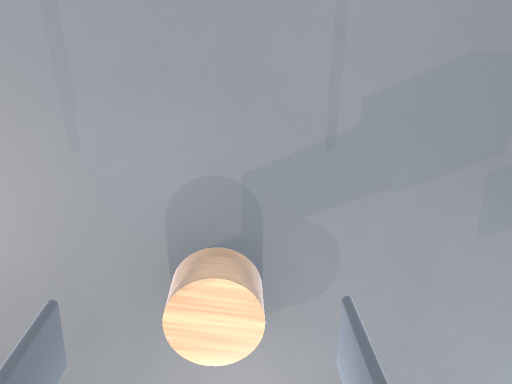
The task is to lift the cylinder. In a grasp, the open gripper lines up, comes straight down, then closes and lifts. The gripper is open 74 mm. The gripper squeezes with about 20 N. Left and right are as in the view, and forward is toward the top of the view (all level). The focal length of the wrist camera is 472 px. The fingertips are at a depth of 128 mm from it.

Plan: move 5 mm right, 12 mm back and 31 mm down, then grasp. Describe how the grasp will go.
It's held firmly, and lifts cleanly.

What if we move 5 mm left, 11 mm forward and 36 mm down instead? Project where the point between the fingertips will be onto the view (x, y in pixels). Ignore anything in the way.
(193, 241)
